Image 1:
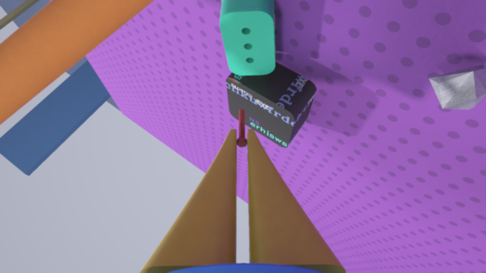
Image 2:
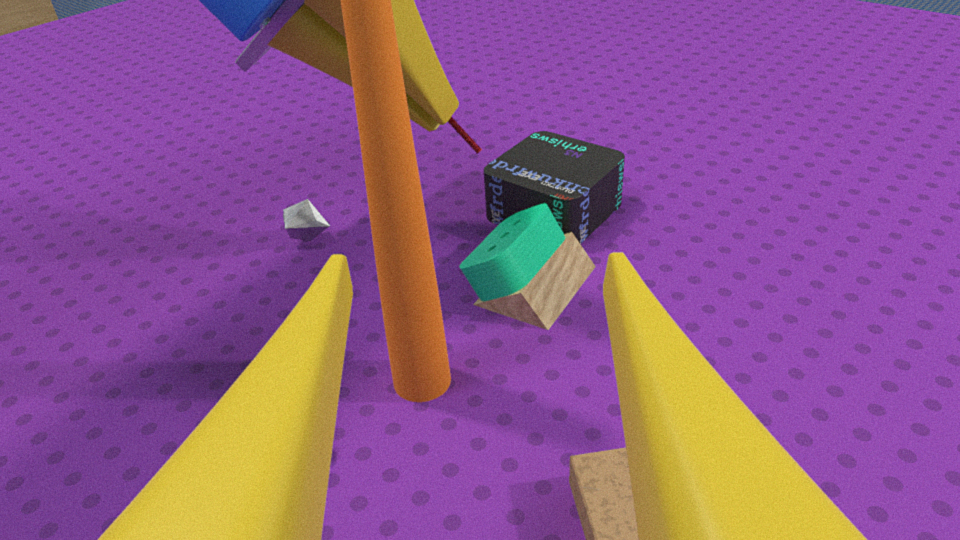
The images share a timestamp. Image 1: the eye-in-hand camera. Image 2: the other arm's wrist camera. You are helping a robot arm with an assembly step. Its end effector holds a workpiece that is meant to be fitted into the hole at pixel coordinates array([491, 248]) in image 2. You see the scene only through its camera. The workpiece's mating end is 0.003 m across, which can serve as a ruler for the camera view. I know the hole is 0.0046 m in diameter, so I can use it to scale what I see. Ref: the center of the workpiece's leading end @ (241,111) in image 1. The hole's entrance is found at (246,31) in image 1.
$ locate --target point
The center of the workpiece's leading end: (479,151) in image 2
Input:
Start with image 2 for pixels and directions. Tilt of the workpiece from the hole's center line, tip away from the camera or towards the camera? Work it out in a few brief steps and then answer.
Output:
If it were straight, the workpiece would be seen about 82° from end-on
It's seen about 76° from end-on
Its tail end leans 82 - 76 = 6° towards the camera, so its tip points away from the camera
Final answer: Away
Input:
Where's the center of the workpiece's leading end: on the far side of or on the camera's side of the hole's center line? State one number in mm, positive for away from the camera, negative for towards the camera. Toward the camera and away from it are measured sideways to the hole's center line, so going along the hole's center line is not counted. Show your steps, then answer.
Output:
Image 2: tip at (479,151), hole at (491,248)
Image 1: tip at (241,111), hole at (246,31)
Let g be the gap along the axis, d the offset away from image 2's camera, and s the offset to the right in image 2
s ≈ 16.0 mm
In image 2 it looks 36.1 mm out along the axis: 0.97 g + 0.25 d - 0.01 s = 36.1
In image 1 it looks 0.4 mm across the axis (right is positive): 0.78 d - 0.63 s = 0.4
Solving: g = 33.9 mm, d = 13.4 mm
Final answer: +13.4
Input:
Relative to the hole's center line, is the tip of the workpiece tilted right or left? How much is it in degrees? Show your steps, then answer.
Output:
Tip at (479,151)
10 mm back along its center line: (462,133)
If it were straight, that would be at (466,130)
The difference has a component of 5.2 px left
At about 2.5 px/mm, that's 5.2 / 2.5 = 2.1 mm
Its tail end leans asin(2.1 / 10) = 12° that way, so its tip points right
Final answer: 12° right
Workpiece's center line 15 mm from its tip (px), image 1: (241,132)
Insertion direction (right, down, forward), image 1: [0.05, -0.87, 0.49]
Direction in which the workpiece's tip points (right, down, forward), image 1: [-0.01, -0.74, 0.67]
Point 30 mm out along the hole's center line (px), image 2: (452,185)
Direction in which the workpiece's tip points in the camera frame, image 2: [0.66, 0.66, 0.35]
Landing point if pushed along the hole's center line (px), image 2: (520,221)
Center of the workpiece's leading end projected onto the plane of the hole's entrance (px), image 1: (244,60)
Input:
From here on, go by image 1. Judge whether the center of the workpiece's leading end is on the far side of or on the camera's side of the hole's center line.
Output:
Far side
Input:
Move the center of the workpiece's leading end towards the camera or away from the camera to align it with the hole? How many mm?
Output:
20.9 mm towards
